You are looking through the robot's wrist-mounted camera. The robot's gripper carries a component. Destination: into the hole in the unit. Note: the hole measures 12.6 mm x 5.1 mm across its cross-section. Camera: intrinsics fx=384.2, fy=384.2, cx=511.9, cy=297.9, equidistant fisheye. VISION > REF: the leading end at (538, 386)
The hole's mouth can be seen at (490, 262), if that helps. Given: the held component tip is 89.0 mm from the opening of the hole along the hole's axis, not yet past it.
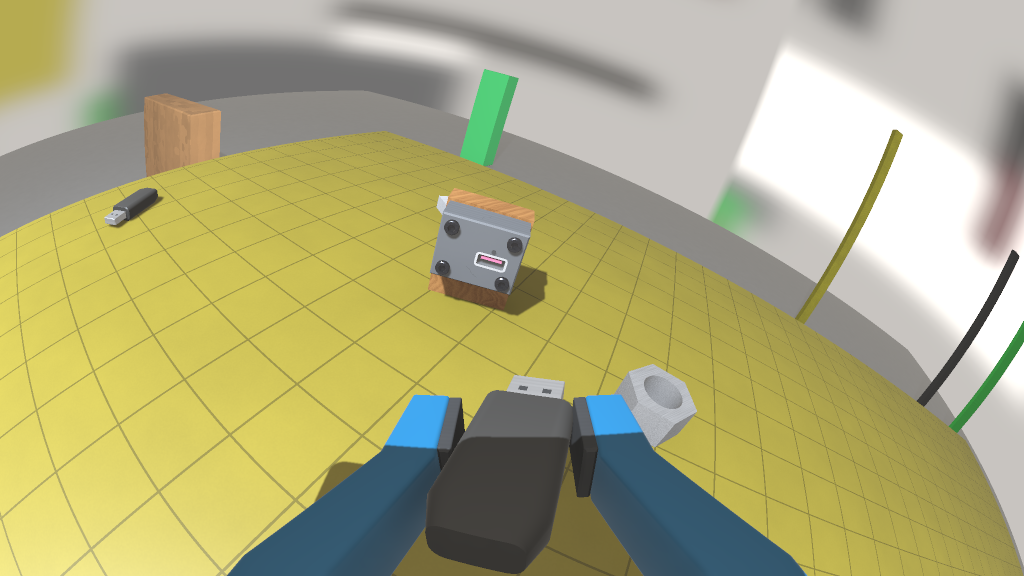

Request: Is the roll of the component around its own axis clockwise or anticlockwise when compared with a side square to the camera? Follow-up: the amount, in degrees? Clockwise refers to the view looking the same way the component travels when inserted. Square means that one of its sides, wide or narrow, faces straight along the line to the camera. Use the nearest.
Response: 14° anticlockwise

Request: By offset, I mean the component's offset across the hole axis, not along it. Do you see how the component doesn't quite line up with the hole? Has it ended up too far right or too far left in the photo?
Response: It's ended up too far right.

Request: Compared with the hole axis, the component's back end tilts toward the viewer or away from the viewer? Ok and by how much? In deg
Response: 15° toward

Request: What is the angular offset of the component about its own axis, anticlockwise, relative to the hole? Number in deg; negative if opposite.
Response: 17

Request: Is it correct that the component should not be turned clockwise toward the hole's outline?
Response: No

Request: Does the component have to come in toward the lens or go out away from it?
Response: out

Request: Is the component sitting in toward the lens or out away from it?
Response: in

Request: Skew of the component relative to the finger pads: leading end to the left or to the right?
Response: Right

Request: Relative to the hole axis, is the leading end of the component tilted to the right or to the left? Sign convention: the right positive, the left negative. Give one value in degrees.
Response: 12

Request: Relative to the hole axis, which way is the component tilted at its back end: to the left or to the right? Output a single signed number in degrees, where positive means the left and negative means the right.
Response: 12
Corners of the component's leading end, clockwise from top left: (514, 374), (565, 380), (563, 397), (513, 390)
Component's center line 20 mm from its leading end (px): (520, 436)
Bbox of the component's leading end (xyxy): [513, 374, 565, 397]
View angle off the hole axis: 28°
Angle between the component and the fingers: 14°
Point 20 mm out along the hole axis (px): (485, 284)
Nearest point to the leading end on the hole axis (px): (458, 419)
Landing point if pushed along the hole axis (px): (536, 235)
